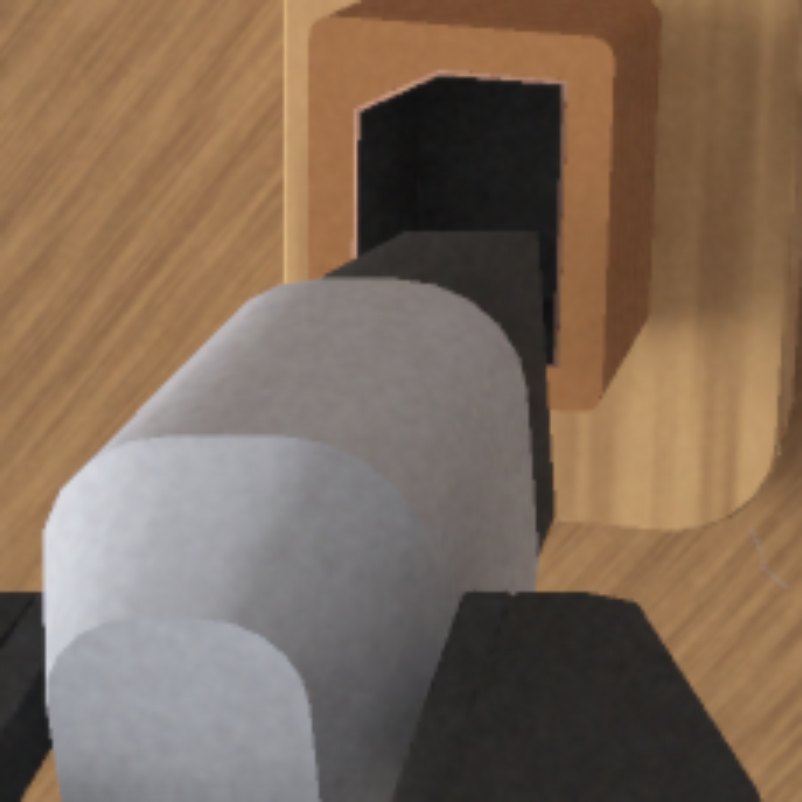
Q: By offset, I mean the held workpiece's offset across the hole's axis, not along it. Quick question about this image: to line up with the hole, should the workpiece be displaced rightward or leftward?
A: It should be displaced leftward.

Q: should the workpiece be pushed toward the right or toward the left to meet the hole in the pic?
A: toward the left

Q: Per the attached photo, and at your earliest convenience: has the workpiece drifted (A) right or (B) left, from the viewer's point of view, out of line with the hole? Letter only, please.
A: A

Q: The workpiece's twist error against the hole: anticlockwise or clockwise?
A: The twist error is anticlockwise.

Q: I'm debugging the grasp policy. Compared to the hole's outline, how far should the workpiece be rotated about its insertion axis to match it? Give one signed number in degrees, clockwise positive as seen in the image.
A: 4°

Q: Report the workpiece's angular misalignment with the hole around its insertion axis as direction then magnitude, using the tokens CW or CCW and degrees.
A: CCW 4

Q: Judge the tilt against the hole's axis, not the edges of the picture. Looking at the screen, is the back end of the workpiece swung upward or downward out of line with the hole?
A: downward

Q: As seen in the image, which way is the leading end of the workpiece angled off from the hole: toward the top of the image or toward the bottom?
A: top

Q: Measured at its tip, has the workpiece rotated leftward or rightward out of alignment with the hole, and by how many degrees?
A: Leftward, 2°

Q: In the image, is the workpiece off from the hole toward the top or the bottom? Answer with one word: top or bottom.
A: bottom

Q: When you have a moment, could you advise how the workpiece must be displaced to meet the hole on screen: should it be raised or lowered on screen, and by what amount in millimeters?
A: Raised, 6.2 mm
